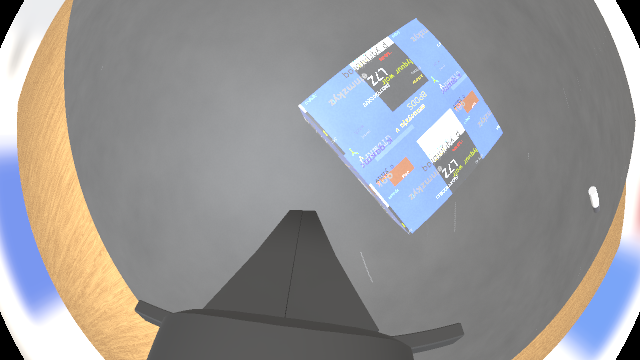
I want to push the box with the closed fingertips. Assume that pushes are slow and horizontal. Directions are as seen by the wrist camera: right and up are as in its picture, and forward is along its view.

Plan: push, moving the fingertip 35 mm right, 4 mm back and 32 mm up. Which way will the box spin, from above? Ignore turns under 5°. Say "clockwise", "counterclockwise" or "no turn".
no turn
